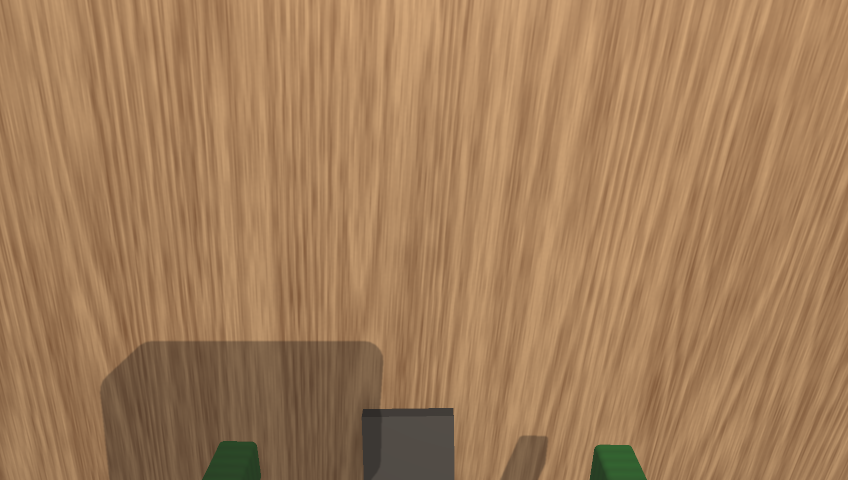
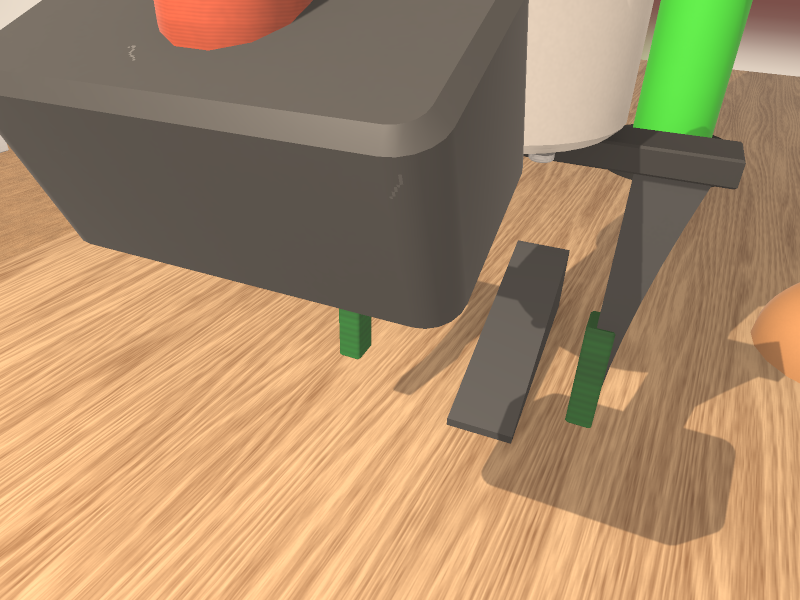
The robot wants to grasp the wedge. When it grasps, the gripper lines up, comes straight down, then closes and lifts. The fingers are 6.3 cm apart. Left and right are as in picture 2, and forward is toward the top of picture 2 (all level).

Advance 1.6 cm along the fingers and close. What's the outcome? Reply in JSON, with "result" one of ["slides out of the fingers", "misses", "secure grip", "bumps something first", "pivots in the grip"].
{"result": "misses"}
